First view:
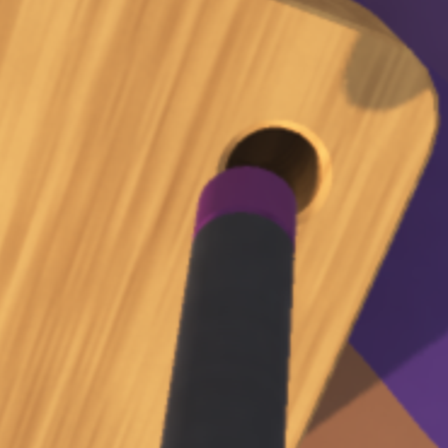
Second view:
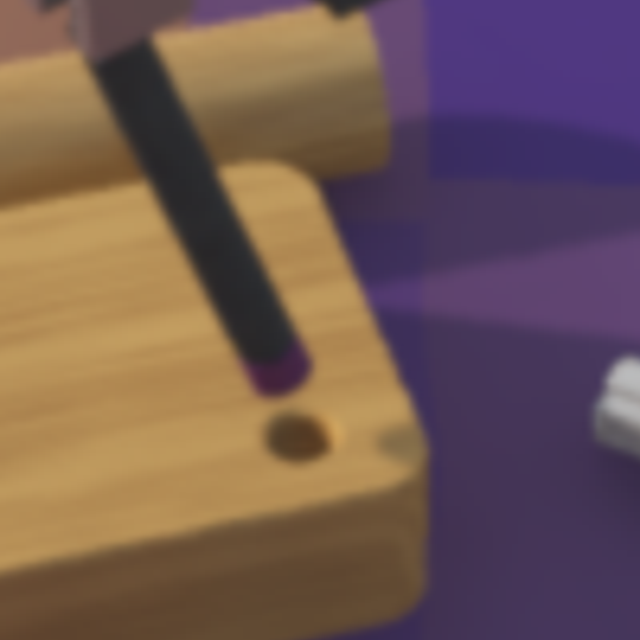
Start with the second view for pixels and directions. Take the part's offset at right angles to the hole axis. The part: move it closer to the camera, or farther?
Closer
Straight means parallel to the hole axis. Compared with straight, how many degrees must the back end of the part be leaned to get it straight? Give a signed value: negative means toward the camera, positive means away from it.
+5°
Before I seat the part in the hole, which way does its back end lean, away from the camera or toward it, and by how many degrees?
Toward the camera, by 5 degrees.
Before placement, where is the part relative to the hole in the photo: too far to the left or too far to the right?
It's too far to the left.
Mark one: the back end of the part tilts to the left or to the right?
left
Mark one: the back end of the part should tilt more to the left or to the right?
right
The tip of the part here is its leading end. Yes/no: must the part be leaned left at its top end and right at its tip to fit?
no
